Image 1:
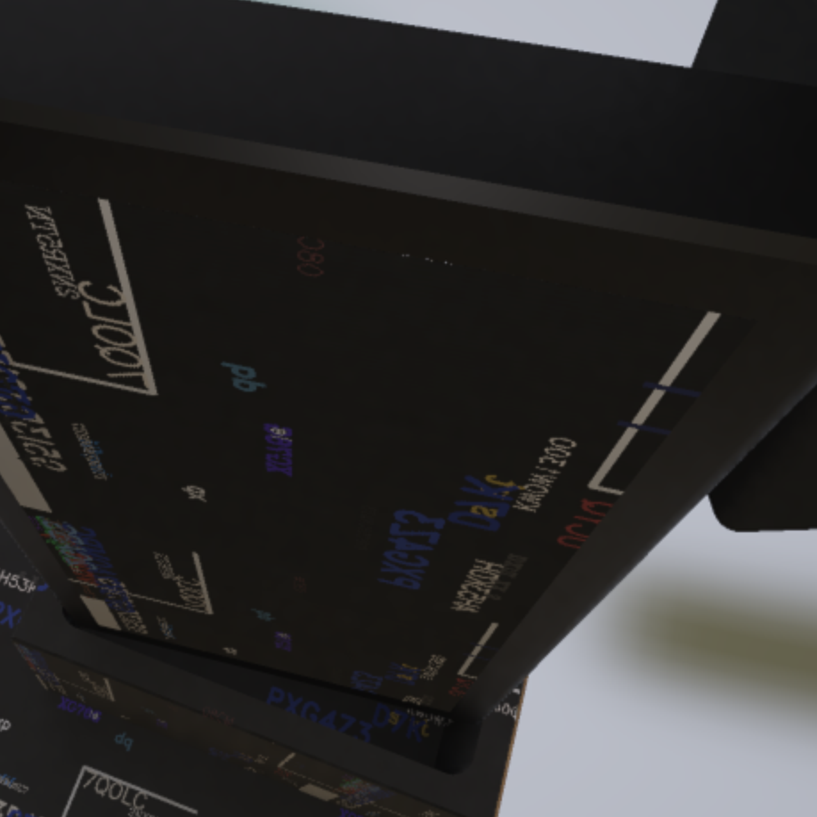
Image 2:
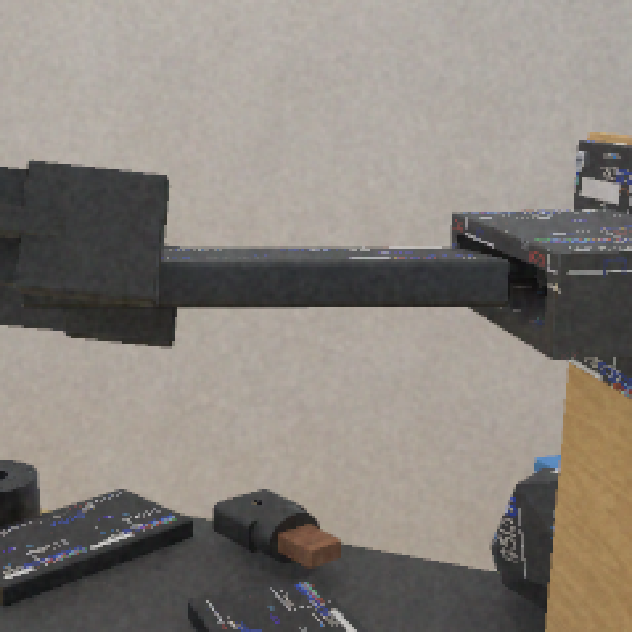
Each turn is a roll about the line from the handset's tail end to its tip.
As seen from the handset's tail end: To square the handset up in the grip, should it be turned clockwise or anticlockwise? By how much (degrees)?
16 deg anticlockwise
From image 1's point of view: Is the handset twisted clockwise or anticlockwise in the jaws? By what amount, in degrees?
16 deg clockwise
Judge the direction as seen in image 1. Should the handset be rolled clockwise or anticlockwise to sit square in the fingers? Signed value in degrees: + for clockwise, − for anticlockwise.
-16
